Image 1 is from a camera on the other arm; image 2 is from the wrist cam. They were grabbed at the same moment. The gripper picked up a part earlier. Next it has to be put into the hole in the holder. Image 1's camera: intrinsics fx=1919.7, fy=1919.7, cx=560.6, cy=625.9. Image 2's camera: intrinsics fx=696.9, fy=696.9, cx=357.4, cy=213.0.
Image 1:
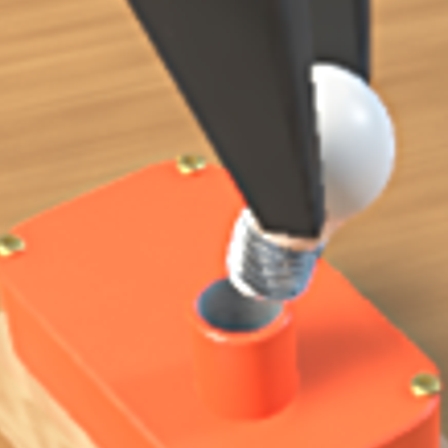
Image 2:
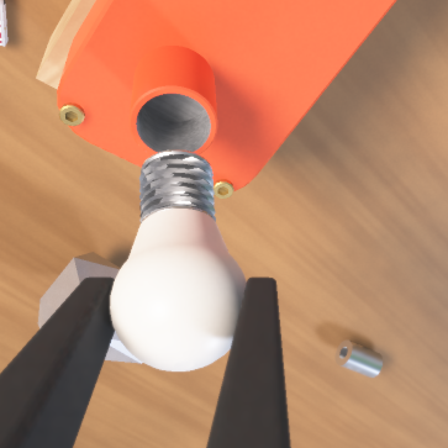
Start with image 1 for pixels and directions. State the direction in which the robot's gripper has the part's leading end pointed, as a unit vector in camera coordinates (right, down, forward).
[-0.37, 0.51, 0.78]
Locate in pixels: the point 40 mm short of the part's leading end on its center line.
[336, 92]
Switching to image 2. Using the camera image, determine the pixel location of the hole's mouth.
[173, 125]
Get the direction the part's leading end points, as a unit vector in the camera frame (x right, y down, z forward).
[-0.17, -0.82, 0.54]
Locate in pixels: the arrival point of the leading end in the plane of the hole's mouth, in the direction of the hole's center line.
[177, 147]
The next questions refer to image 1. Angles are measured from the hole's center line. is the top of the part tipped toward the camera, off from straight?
yes
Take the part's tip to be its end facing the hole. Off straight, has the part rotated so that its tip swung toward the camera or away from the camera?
Away from the camera
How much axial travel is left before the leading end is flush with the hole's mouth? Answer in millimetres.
8.3 mm
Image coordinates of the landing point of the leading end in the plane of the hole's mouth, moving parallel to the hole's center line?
[269, 310]
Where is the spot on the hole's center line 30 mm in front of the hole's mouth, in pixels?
[227, 158]
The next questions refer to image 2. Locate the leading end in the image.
[176, 170]
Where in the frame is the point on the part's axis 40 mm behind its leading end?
[183, 362]
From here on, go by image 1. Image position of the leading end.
[267, 272]
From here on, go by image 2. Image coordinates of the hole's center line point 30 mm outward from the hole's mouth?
[171, 216]
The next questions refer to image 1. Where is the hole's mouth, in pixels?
[240, 304]
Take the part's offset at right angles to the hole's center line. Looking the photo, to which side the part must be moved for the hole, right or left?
Left
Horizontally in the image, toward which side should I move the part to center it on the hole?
The left.
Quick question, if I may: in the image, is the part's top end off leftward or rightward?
It is off 17.1° rightward.
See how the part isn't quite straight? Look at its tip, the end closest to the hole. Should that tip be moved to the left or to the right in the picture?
Right
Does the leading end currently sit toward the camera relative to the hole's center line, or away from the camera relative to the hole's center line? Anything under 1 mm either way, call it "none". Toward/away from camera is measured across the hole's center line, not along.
Toward
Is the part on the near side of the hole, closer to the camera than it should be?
Yes
